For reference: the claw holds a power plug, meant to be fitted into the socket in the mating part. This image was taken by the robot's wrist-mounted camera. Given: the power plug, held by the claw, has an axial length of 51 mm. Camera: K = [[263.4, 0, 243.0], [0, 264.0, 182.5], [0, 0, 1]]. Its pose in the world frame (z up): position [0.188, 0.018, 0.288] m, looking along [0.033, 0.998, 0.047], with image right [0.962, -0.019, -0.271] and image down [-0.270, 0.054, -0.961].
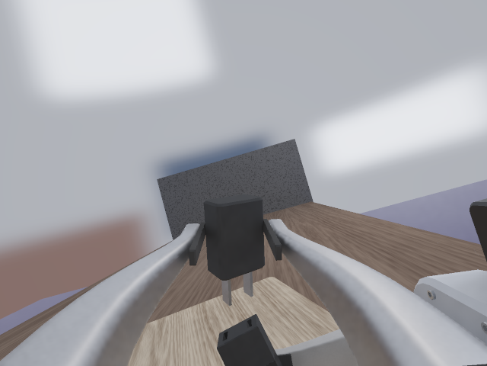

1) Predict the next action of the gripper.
Tilt the power plug's rear end 22 degrees to the left and 15 degrees away from the viewer, pivoting on its tip. Twist it 32 degrees clockwise, as seen from its rear end. Shift the power plug 7 mm to the left and 6 mm toward the viewer. Then guide it straight in.

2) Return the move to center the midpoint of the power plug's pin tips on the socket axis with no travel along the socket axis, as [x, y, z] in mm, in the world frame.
[-5.5, -7.2, -1.1]

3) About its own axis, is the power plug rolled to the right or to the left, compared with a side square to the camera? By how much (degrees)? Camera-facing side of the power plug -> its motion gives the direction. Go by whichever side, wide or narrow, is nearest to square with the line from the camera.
Right, 32 degrees

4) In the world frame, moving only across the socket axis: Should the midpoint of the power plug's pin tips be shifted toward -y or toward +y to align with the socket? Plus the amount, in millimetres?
-y, 7 mm

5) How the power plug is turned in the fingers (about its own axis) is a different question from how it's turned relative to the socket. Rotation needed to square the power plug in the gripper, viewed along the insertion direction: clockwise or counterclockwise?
Clockwise

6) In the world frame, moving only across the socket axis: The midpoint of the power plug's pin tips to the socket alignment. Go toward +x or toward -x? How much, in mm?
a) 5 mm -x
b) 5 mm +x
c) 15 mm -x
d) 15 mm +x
a

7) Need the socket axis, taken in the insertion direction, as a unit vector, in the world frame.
[0.20, 0.00, -0.98]

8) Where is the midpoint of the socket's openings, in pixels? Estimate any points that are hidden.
(237, 329)

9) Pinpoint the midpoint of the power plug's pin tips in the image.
(238, 298)

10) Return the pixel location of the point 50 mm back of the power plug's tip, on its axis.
(233, 200)

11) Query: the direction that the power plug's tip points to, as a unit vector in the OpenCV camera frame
[0.04, 0.99, 0.11]

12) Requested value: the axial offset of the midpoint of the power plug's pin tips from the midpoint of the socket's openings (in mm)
10 mm

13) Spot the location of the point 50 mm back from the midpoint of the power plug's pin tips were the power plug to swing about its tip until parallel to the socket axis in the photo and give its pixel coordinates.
(193, 209)

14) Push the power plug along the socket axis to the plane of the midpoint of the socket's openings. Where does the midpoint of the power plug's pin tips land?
(247, 317)
